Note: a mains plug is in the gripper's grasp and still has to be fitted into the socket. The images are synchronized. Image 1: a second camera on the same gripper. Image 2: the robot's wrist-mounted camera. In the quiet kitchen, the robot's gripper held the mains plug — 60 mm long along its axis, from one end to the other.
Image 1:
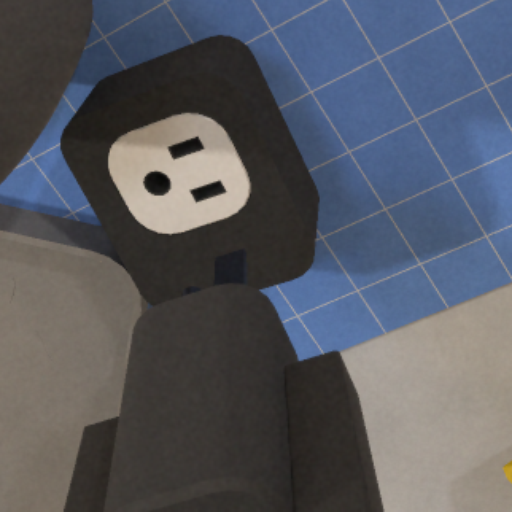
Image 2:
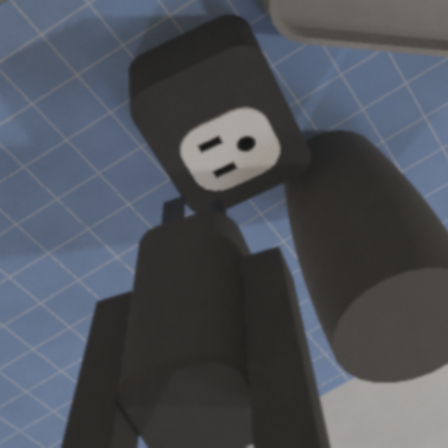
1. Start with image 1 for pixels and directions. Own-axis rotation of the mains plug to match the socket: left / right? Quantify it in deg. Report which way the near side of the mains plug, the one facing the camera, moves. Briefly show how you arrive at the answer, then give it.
Across its tip, its midline runs from [182, 297] to [256, 273]
Matched to the socket, that would run from [183, 299] to [255, 271]
So it's rolled about 4° right
Answer: Left, 4°

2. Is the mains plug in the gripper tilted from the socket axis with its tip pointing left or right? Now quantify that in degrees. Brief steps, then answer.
Tip at [219, 285]
30 mm back along its center line: [215, 400]
If it were straight, that would be at [191, 394]
The difference has a component of 24.6 px right
At about 5.75 px/mm, that's 24.6 / 5.75 = 4.3 mm
Its back end leans asin(4.3 / 30) = 8° that way, so its tip points left
Answer: Left, 8°

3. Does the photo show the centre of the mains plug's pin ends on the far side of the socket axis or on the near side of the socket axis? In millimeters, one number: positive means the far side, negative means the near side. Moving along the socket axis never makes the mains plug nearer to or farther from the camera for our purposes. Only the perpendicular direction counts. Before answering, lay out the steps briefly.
Image 1: tip at [219, 285], socket at [178, 176]
Image 2: tip at [199, 211], socket at [230, 151]
Let g be the gap along the axis, d the offset away from image 1's camera, and s the offset to the right in image 1
s ≈ 16.2 mm
In image 1 it looks 17.6 mm out along the axis: 0.54 g + 0.84 d - 0.06 s = 17.6
In image 2 it looks 13.8 mm out along the axis: 0.62 g - 0.68 d - 0.39 s = 13.8
Solving: g = 33.3 mm, d = 0.7 mm
Answer: 0.7
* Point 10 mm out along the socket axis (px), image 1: [169, 198]
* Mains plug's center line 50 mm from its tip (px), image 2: [196, 370]
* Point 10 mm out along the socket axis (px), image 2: [236, 169]
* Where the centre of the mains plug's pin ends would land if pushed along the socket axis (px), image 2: [186, 142]
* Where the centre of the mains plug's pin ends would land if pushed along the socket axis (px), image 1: [240, 199]

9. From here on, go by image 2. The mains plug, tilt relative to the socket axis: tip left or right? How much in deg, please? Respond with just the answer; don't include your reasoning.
Right, 7°
